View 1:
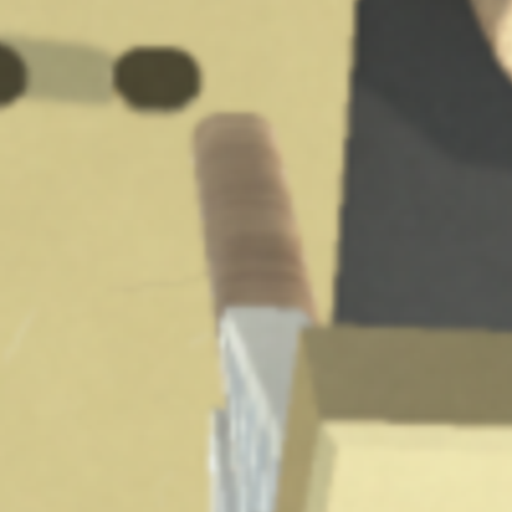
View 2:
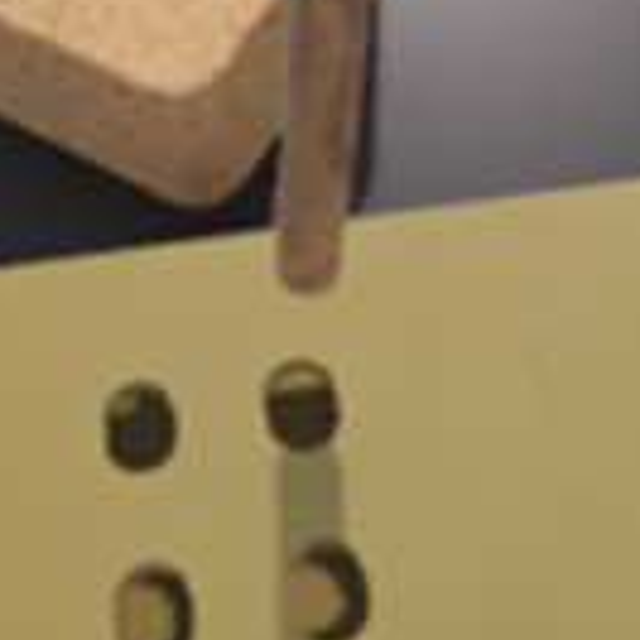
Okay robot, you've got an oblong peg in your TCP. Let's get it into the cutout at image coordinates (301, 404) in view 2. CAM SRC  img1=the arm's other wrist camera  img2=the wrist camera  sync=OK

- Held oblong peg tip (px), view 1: [234, 141]
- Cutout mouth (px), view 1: [155, 80]
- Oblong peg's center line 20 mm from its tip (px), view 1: [251, 237]
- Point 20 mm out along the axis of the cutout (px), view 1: [144, 134]
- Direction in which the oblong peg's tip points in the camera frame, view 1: [0.02, -0.55, 0.83]
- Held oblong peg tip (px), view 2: [306, 260]
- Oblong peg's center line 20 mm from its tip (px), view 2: [319, 125]
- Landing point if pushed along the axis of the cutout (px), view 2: [315, 323]
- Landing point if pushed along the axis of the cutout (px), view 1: [236, 107]
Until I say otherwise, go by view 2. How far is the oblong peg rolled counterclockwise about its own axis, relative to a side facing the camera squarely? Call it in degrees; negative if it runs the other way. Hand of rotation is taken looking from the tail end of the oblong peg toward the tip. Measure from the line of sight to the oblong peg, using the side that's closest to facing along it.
9
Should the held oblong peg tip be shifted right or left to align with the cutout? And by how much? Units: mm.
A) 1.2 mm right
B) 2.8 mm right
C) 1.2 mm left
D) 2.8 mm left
D
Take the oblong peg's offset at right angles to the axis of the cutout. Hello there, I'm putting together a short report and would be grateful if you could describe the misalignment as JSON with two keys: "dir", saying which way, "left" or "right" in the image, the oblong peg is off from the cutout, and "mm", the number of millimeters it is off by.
{"dir": "right", "mm": 2.8}
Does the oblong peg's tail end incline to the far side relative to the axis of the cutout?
Yes
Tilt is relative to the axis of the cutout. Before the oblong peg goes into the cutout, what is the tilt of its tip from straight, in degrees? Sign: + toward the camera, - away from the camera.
+6°
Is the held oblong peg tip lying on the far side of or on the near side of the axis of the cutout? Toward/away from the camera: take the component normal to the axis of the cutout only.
Far side
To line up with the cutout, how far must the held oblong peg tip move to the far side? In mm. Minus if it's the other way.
-8.8
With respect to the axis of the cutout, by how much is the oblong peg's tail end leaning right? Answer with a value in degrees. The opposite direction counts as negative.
9
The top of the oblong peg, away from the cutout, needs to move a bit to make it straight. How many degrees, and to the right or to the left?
9° to the left
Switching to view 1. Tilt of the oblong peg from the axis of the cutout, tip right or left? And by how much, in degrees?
7 degrees left
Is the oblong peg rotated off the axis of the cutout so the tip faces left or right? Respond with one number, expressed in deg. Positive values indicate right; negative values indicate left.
-7
